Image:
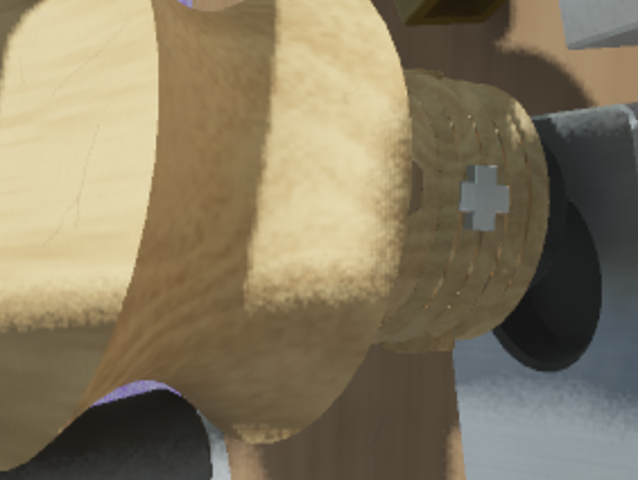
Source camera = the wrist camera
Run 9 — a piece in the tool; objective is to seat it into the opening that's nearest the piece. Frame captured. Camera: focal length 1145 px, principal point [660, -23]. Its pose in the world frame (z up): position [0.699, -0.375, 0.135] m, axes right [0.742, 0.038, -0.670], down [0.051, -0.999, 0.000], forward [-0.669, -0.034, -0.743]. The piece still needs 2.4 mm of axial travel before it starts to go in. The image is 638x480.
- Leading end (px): [510, 211]
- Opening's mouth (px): [533, 273]
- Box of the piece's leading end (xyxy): [458, 131, 566, 294]
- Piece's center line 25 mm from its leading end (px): [360, 201]
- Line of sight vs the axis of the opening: 49.9°
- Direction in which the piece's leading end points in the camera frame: [0.66, 0.20, 0.72]
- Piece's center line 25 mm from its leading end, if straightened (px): [358, 242]
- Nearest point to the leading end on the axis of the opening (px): [520, 276]
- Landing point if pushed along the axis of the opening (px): [523, 209]
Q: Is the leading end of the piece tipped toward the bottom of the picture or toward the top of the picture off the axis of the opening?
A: Down
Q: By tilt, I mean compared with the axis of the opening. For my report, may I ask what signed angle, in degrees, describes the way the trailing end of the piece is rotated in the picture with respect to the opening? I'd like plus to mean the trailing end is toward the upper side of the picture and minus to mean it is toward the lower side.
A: +11.0°
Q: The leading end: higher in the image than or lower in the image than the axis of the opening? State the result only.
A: Higher
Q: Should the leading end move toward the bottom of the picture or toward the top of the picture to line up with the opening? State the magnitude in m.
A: Down, 0.0091 m
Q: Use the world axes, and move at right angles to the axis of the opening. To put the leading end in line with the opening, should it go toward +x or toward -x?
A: +x
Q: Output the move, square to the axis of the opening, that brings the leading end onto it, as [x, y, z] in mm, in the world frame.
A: [2.7, -8.7, 0.0]
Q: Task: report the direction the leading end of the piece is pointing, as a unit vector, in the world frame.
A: [0.02, -0.20, -0.98]
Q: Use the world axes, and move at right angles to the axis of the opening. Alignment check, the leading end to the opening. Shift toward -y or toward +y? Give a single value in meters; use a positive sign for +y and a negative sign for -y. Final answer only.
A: -0.0087
